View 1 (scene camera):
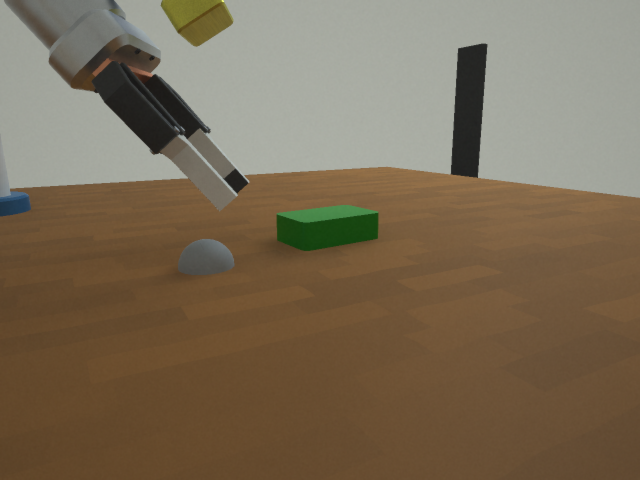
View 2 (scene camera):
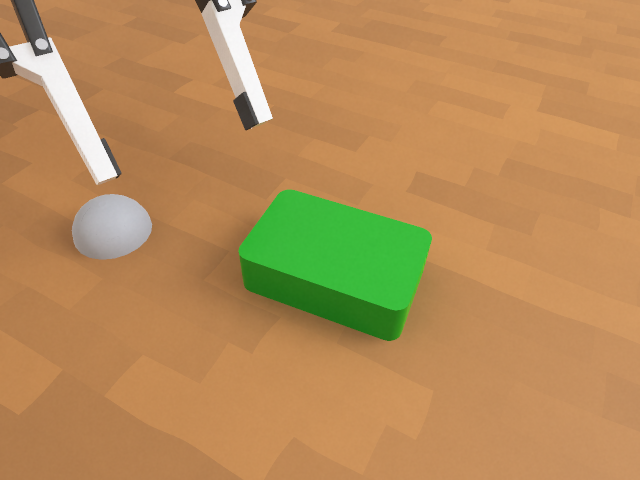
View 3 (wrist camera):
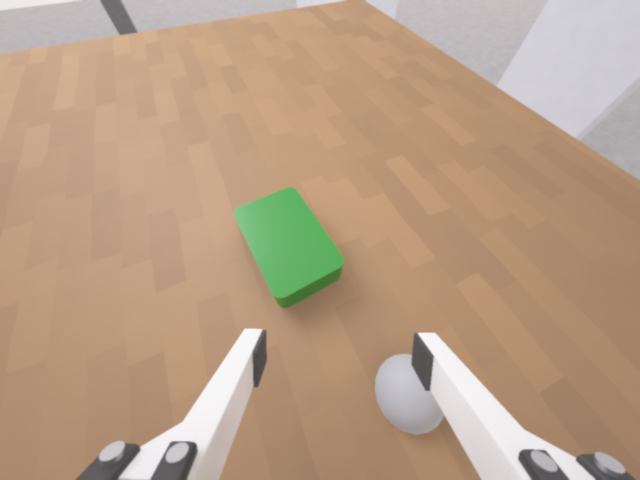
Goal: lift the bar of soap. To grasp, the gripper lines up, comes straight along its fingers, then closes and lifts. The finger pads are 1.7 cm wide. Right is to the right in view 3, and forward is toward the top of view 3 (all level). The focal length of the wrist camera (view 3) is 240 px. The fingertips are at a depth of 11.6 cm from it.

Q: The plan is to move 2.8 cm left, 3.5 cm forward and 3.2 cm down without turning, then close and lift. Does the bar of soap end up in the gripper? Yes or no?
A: No
